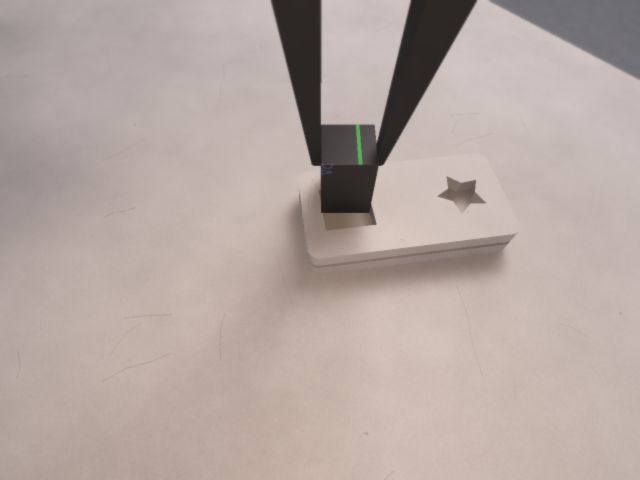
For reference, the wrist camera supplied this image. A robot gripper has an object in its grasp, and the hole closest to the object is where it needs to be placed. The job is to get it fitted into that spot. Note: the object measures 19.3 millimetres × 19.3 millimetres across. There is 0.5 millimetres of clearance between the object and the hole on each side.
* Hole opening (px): [346, 206]
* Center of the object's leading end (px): [344, 193]
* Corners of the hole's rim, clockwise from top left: [318, 190], [366, 184], [376, 224], [325, 230]
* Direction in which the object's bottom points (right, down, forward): [0.00, 0.51, 0.86]
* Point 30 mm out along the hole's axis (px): [352, 154]
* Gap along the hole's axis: 1 mm
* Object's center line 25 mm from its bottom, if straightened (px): [348, 149]
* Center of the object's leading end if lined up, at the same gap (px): [347, 204]
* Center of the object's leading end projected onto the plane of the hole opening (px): [344, 195]

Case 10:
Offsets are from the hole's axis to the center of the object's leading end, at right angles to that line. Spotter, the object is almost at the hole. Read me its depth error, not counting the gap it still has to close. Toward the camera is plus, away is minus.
-5 mm

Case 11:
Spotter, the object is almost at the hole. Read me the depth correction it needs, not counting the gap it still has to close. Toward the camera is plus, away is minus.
+5 mm

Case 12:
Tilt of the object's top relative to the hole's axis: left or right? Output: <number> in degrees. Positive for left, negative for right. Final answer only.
0

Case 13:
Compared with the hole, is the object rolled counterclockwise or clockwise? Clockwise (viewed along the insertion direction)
Clockwise

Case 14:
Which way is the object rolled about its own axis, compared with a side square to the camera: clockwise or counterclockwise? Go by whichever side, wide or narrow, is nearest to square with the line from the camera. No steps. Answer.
Counterclockwise

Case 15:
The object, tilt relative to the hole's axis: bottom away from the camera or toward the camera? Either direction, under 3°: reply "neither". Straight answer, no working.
neither
